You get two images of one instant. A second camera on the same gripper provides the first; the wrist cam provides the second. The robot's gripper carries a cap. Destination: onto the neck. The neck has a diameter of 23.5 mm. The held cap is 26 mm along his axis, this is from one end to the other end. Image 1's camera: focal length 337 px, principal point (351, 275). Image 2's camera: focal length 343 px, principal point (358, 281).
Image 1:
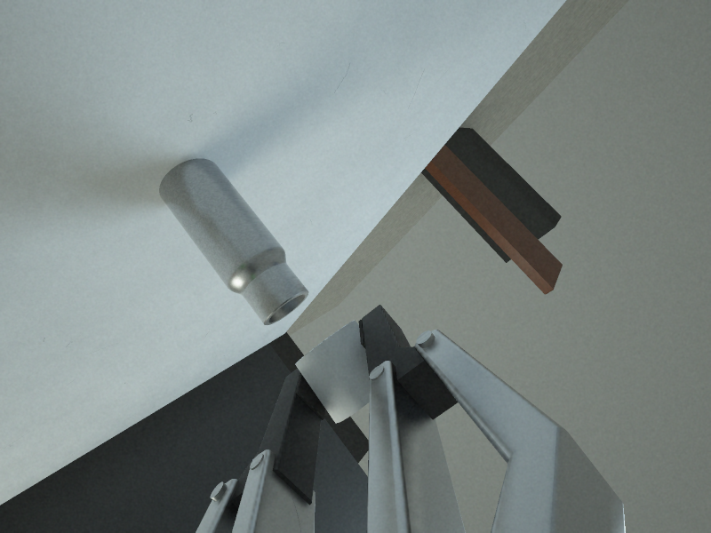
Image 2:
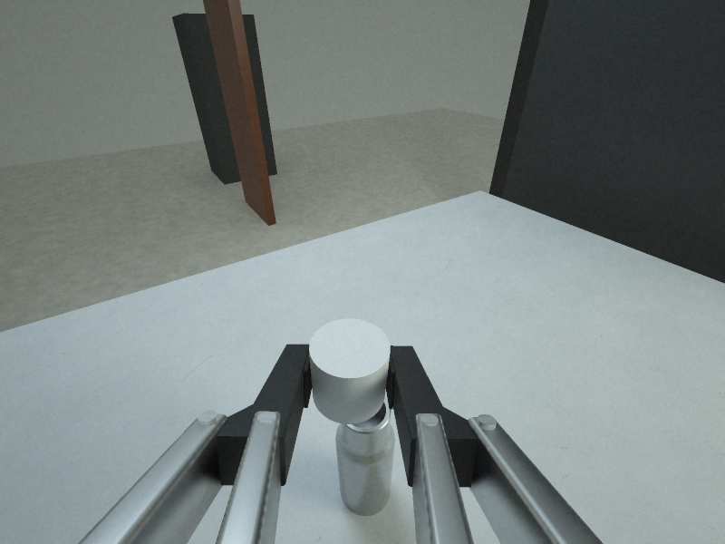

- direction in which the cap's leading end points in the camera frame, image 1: [-0.60, -0.78, 0.17]
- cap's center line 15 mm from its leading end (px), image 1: (348, 373)
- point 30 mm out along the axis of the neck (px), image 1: (330, 364)
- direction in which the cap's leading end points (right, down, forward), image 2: [-0.03, 0.82, 0.58]

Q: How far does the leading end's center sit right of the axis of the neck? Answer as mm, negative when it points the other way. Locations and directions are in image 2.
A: -6.8
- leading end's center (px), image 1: (325, 341)
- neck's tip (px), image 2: (365, 409)
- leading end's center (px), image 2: (348, 391)
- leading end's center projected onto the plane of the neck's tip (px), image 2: (350, 423)
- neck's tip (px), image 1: (287, 308)

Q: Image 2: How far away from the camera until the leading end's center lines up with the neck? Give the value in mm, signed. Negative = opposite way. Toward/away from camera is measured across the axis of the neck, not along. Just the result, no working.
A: 6.8

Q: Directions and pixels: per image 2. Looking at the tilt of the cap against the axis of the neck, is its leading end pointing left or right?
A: left

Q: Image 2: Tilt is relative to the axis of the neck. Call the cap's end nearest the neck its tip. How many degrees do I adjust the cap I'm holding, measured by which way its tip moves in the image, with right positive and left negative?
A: 2°
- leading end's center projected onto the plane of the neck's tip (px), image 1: (292, 299)

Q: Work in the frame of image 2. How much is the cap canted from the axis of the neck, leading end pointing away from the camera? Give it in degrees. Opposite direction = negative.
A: 0
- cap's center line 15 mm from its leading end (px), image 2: (349, 366)

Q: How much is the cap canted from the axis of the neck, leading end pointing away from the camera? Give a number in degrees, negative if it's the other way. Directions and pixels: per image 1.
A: -1
